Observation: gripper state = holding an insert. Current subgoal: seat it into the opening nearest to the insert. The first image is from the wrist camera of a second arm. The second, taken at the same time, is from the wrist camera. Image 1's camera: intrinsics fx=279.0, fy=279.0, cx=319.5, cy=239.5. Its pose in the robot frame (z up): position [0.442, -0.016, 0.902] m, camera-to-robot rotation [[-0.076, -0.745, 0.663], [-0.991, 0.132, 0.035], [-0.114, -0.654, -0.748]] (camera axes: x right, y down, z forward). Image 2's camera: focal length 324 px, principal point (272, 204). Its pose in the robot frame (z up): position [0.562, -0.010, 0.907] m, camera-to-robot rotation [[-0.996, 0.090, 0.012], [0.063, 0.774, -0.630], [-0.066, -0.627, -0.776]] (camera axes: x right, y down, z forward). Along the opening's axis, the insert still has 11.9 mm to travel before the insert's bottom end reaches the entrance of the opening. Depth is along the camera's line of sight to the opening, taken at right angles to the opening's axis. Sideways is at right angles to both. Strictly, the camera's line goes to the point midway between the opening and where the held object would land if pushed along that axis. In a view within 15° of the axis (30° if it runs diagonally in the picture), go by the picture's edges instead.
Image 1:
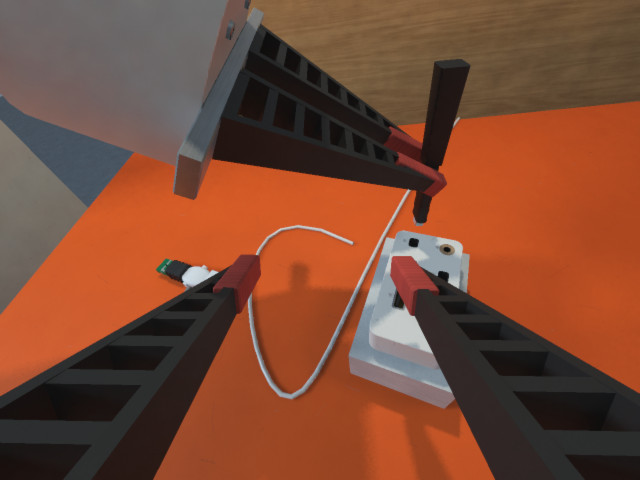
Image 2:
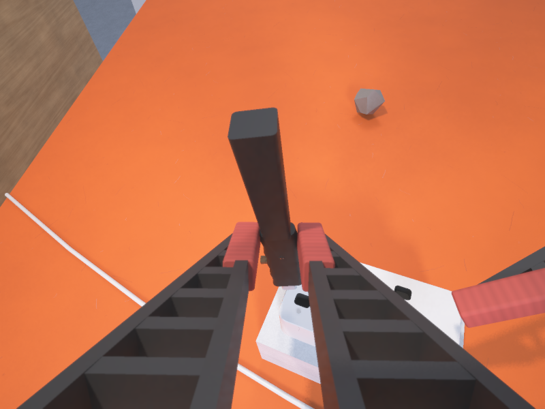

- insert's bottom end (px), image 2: (289, 284)
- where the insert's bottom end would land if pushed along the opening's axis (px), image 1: (415, 235)
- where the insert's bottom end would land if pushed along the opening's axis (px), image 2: (290, 295)
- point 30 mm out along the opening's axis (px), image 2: (303, 269)
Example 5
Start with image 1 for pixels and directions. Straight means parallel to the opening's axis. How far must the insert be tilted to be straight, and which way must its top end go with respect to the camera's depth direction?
5 degrees, top end toward the camera
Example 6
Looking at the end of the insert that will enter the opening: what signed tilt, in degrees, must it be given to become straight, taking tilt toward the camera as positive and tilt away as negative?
-5°
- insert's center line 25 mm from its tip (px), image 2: (282, 254)
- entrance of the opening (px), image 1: (413, 242)
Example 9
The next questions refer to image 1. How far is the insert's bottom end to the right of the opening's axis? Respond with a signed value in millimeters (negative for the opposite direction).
0.0
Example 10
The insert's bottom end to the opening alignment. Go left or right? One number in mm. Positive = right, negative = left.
0.0
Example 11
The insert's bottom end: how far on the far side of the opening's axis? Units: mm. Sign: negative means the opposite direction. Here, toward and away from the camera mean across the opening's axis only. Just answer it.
6.3
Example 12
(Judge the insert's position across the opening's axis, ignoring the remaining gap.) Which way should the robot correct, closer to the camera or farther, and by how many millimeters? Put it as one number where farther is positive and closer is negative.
-6.3 mm
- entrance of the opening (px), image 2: (303, 300)
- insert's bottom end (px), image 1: (417, 222)
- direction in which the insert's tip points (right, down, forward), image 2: [0.14, 0.65, 0.75]
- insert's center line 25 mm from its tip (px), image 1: (425, 188)
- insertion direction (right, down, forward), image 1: [0.11, 0.65, 0.75]
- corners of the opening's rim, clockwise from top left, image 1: (410, 237), (419, 239), (417, 248), (407, 246)
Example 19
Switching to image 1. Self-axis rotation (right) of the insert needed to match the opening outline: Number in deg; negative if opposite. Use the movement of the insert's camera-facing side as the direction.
-22
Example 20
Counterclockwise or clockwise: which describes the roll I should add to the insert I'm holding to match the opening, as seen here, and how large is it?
Clockwise, 22°.
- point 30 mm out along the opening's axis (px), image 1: (421, 207)
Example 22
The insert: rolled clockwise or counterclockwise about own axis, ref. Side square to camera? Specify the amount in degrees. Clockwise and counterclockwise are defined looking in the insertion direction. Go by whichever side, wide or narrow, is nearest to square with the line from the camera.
Hard to tell from this view: somewhere between 17° counterclockwise and 47° counterclockwise. I'd look again from closer, or from another side.
